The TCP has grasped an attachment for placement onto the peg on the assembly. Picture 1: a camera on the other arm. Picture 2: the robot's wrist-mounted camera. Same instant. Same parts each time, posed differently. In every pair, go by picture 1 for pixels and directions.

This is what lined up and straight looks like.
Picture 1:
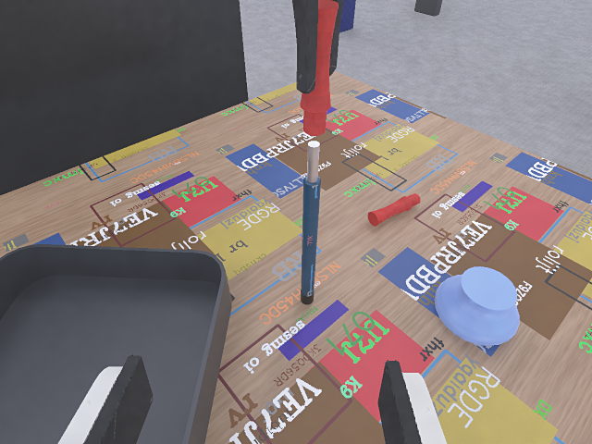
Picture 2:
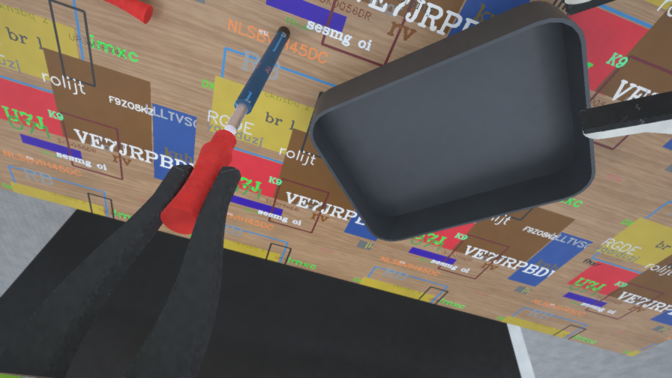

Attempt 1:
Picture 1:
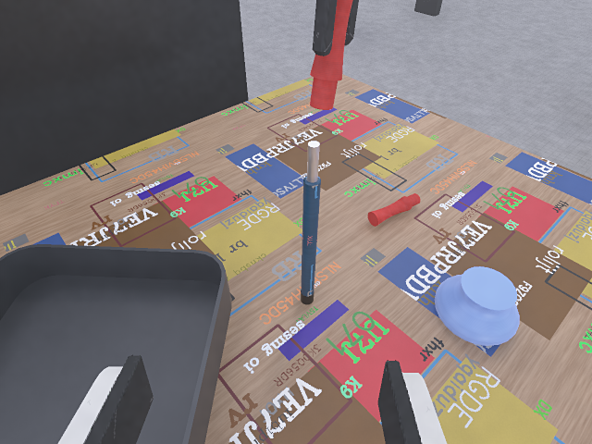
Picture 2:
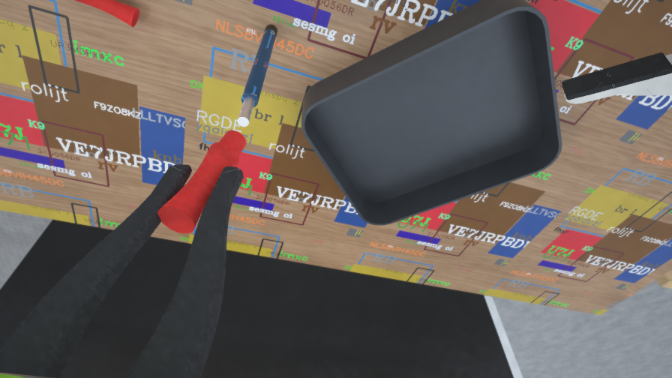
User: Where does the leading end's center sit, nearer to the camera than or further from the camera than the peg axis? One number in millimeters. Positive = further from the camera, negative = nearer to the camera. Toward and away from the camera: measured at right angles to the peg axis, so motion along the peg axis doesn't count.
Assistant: -2

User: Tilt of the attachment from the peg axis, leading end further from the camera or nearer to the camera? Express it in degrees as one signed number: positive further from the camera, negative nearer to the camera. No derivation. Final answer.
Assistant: -12

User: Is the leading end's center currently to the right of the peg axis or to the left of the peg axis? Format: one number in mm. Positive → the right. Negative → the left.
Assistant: +2

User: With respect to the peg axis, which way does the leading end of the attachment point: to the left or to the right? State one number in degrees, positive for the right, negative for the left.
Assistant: -6

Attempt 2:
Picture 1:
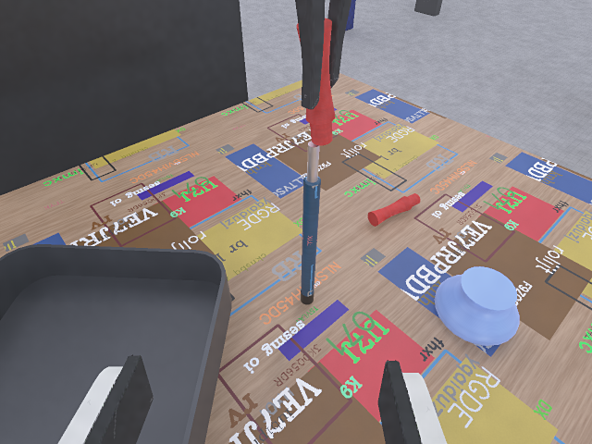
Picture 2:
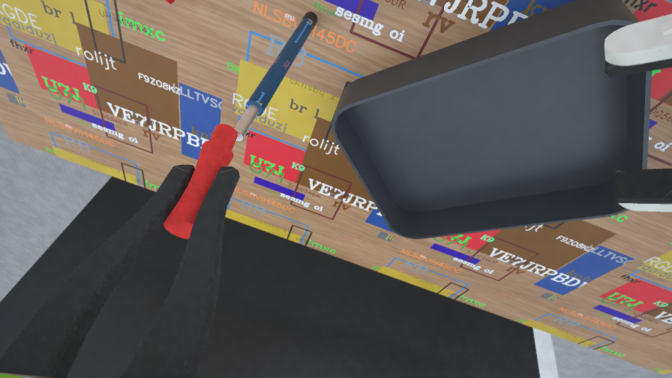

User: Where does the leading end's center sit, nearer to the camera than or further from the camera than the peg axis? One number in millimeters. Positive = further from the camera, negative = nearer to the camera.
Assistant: +3

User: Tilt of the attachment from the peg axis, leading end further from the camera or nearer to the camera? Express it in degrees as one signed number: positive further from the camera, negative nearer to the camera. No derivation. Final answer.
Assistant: +3

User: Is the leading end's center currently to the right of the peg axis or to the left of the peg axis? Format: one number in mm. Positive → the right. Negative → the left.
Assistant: +4

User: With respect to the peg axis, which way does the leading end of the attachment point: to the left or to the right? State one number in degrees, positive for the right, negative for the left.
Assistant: +6

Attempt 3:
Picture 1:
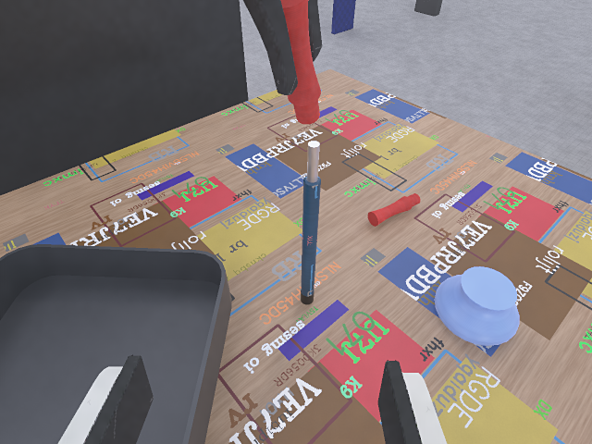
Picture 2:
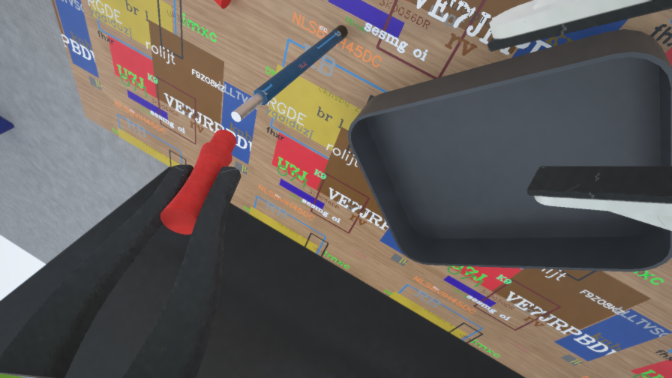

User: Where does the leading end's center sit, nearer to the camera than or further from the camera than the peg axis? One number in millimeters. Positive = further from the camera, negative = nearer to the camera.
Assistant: -7

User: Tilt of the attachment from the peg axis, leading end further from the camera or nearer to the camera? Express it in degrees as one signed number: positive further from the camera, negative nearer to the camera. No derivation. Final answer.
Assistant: +18

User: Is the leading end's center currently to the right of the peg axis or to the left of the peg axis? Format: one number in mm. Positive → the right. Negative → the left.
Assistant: -3

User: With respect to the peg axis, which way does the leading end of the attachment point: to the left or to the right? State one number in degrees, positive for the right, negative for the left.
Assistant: +8

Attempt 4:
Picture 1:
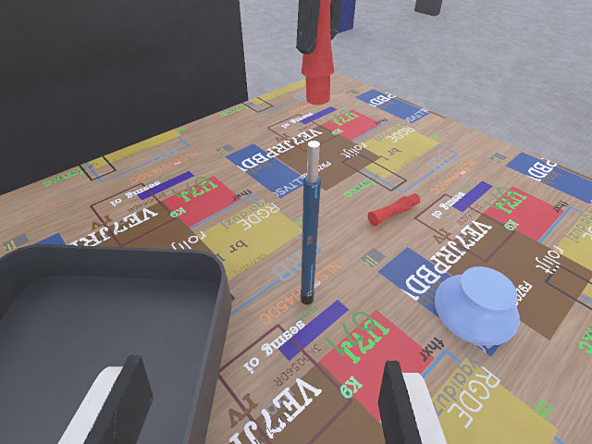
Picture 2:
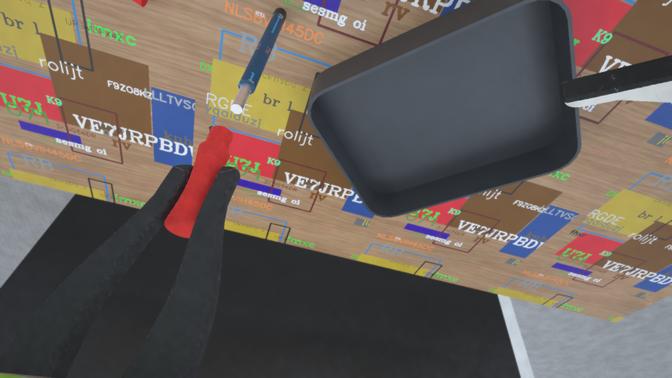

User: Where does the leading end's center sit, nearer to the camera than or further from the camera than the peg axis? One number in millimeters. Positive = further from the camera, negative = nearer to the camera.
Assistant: +1

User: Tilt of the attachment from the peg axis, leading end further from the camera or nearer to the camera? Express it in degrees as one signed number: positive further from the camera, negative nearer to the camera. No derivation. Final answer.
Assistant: -2

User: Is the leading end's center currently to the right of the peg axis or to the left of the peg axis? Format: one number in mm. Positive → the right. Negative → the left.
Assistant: +1

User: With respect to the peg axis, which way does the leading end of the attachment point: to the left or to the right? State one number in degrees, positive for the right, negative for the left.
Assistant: +4

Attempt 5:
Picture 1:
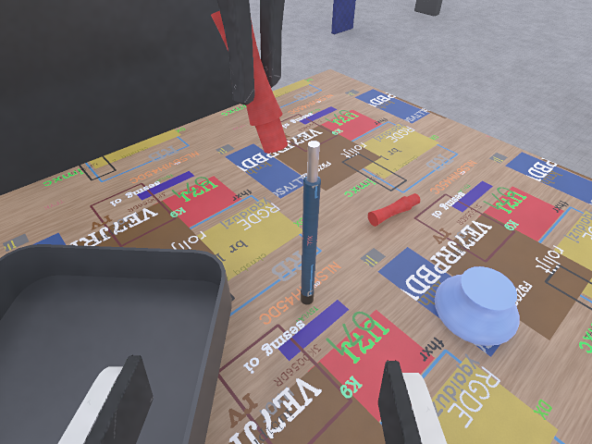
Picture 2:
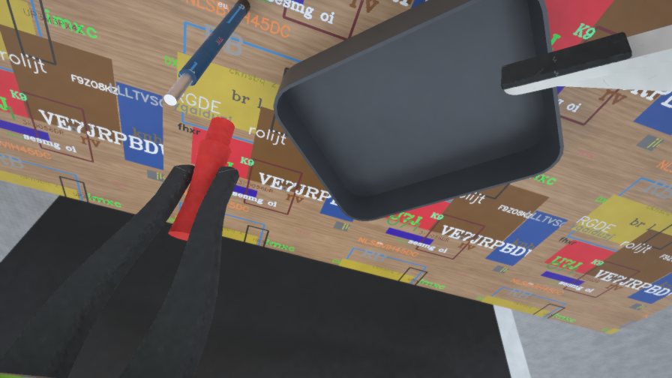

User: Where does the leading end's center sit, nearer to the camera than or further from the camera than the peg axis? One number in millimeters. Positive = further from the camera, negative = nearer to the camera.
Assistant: -22

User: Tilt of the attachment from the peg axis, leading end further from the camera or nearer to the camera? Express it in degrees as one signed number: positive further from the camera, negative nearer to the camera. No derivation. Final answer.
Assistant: -15

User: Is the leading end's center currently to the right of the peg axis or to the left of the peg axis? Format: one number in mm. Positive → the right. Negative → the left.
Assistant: -16

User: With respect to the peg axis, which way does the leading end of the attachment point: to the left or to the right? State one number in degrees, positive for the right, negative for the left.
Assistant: +17
